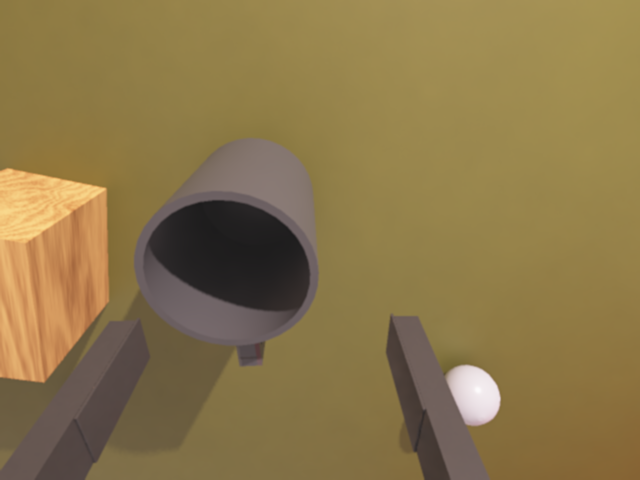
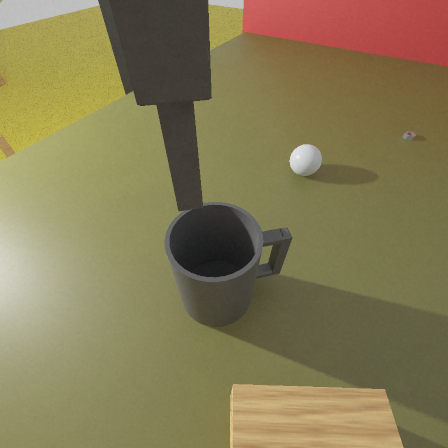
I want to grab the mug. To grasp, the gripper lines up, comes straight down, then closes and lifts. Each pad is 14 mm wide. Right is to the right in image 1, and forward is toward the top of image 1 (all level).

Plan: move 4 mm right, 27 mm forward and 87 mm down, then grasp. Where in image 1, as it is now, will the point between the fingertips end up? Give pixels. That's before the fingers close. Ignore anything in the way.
[290, 155]

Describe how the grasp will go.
A finger hits the mug on the way in.

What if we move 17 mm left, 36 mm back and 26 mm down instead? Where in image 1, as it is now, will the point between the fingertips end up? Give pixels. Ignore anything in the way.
[236, 363]

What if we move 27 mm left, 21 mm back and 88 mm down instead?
[232, 249]
